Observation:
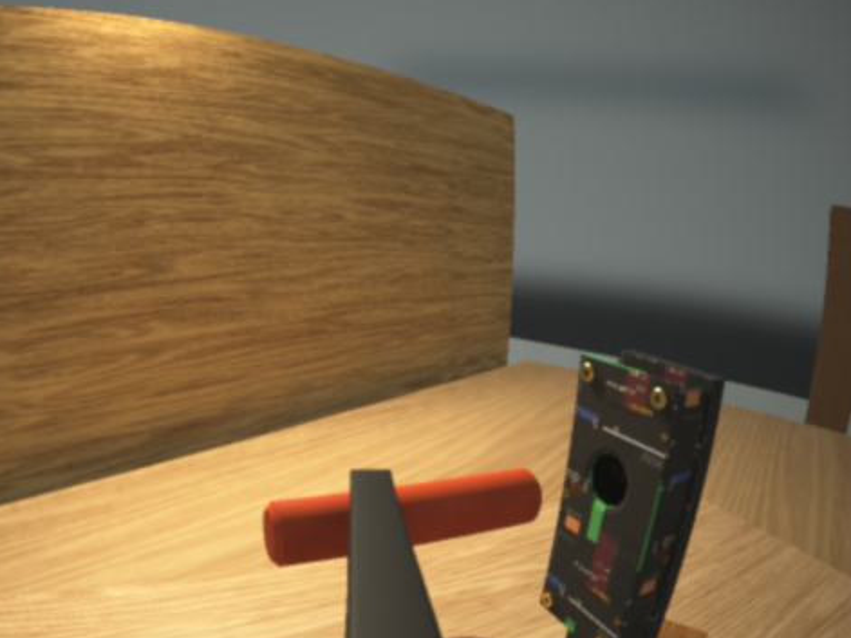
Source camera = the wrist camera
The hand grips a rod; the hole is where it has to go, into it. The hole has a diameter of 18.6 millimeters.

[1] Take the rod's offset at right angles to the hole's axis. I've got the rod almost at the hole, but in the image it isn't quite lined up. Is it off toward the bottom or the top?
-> top
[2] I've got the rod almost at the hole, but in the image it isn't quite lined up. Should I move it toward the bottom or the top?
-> bottom
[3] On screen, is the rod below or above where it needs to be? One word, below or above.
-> above
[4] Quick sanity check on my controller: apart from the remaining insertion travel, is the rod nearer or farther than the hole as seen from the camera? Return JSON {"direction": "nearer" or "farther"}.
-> {"direction": "farther"}
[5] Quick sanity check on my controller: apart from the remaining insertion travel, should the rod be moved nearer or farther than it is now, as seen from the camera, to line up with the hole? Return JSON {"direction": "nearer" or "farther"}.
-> {"direction": "nearer"}
